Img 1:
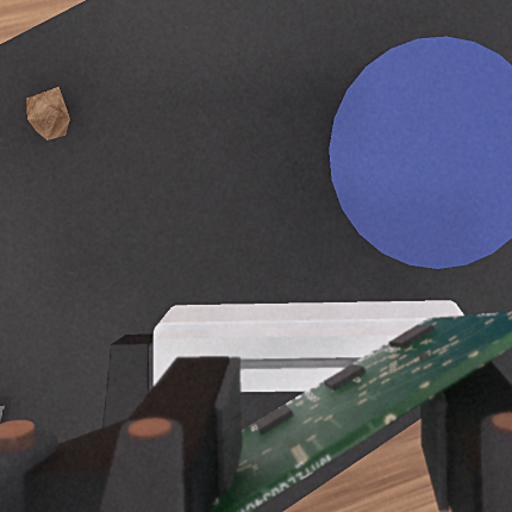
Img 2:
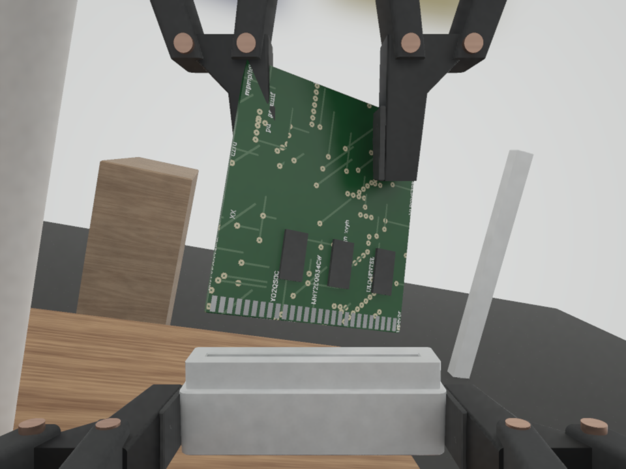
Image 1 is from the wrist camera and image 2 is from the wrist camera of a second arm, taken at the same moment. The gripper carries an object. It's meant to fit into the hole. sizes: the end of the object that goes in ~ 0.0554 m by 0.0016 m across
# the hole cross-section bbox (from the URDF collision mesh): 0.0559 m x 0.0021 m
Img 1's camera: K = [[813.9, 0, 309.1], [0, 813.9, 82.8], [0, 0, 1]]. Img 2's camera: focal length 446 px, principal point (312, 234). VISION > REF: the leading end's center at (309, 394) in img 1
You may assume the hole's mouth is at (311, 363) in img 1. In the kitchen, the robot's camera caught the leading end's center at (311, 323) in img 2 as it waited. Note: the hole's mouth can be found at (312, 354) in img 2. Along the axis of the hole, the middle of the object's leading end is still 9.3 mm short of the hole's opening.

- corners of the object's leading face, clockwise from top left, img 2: (207, 312), (393, 332), (397, 332), (209, 313)
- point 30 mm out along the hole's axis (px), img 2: (312, 241)

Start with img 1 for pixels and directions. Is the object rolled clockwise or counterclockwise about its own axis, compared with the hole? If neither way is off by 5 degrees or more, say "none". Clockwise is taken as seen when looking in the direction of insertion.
counterclockwise
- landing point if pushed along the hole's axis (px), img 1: (310, 378)

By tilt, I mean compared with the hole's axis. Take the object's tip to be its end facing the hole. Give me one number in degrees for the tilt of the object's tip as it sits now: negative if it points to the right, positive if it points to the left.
+6°

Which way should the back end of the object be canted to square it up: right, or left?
It should be canted left.

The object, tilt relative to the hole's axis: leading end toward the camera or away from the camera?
away

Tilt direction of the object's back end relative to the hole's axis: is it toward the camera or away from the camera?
toward

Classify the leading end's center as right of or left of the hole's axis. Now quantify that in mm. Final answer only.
left, 0.1 mm
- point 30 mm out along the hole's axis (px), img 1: (308, 417)

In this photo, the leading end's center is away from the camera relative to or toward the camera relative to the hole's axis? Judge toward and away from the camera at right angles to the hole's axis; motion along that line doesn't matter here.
away

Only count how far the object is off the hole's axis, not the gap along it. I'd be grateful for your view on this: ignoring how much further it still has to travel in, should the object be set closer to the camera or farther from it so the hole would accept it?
closer

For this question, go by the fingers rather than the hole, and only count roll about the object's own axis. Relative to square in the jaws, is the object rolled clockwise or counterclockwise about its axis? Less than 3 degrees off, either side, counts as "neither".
counterclockwise
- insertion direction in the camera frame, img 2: [0.00, 1.00, 0.10]
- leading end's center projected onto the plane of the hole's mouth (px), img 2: (311, 358)
